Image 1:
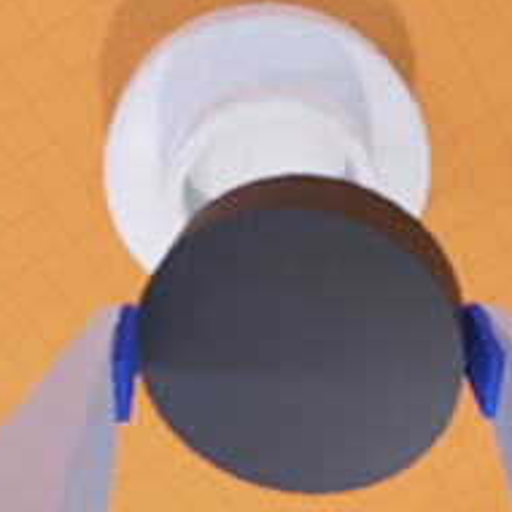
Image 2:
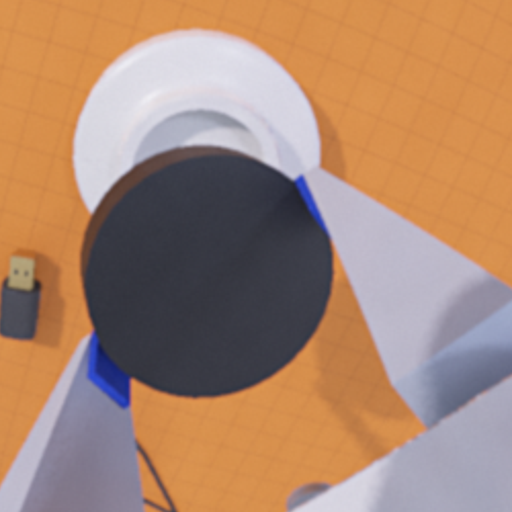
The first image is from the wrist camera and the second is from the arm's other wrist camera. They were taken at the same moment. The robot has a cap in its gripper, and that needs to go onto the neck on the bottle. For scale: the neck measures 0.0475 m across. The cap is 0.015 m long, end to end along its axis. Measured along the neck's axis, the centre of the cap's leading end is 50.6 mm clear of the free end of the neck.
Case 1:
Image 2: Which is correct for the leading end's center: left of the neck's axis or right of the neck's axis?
Left
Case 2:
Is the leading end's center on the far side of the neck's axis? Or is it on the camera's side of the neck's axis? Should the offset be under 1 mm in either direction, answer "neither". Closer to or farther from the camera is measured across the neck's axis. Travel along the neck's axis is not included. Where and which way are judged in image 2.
Far side
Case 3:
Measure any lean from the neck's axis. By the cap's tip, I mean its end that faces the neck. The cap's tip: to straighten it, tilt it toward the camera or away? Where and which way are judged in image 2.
Toward, by 7°.
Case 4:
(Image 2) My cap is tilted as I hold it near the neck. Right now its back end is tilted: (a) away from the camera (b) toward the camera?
b
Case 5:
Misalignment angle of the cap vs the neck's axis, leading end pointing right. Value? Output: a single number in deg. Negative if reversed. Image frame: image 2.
-12
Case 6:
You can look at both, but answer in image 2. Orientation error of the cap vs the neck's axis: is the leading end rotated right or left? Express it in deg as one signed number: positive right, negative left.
-12
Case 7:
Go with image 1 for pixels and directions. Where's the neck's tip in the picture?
(271, 202)
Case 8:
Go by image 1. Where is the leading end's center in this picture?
(309, 318)
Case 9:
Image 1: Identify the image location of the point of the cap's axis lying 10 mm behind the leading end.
(299, 349)
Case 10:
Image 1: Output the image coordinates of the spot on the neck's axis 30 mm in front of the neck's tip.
(279, 265)
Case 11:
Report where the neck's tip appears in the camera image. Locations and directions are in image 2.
(200, 175)
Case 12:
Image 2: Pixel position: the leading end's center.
(198, 262)
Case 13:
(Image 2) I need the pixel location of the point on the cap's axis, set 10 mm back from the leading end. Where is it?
(209, 276)
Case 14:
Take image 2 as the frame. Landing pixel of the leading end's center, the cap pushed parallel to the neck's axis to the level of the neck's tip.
(190, 184)
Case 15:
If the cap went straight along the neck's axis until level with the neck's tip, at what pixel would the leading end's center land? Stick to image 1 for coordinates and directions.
(288, 200)
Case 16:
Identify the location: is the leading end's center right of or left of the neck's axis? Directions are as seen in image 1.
Right
